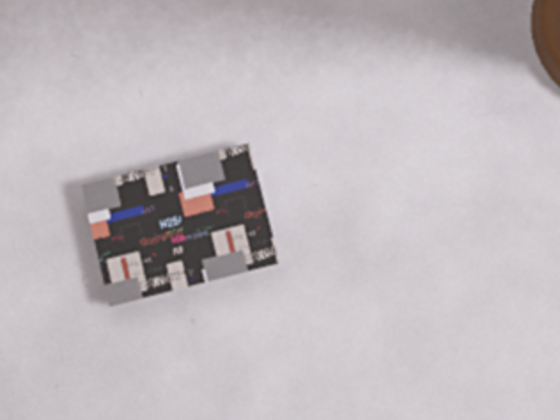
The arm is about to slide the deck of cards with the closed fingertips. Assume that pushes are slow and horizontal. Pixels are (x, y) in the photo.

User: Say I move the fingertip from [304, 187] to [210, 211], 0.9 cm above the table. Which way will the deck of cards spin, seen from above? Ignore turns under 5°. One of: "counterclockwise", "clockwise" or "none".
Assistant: none
